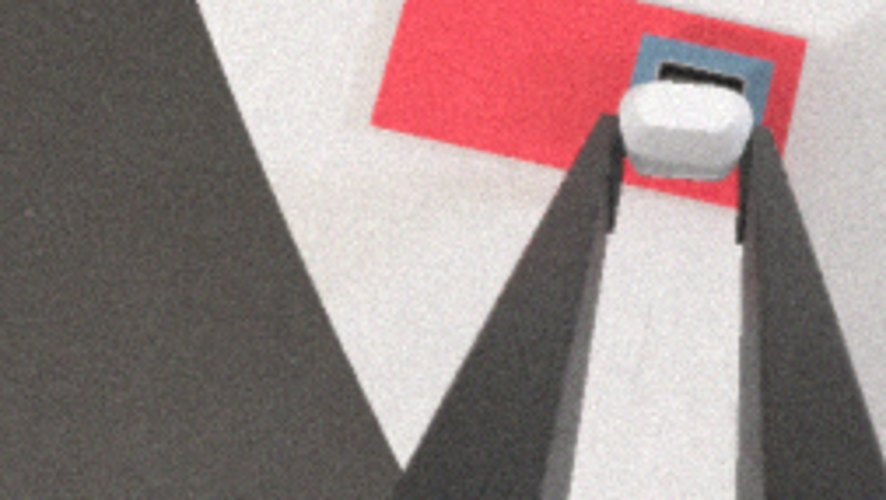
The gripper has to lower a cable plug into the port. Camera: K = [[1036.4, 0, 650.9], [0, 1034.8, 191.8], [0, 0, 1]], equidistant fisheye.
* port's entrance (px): (700, 85)
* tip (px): (681, 164)
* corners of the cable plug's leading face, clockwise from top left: (640, 146), (725, 153), (723, 182), (637, 175)
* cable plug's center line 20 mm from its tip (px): (683, 143)
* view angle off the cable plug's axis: 9.2°

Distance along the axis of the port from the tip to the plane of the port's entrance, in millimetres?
Hard to tell from nearly end-on: about 0 to 4 mm. A side view would help.
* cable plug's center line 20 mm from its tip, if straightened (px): (683, 143)
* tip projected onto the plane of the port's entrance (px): (681, 165)
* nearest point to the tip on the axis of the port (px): (700, 83)

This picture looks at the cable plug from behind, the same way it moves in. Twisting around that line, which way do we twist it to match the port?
Clockwise.

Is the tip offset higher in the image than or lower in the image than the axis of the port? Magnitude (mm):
lower, 14.2 mm

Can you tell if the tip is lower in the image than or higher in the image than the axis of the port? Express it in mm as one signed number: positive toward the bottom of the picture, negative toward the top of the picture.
+14.2

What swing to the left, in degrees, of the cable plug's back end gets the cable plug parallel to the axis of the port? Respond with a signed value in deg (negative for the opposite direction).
0.0
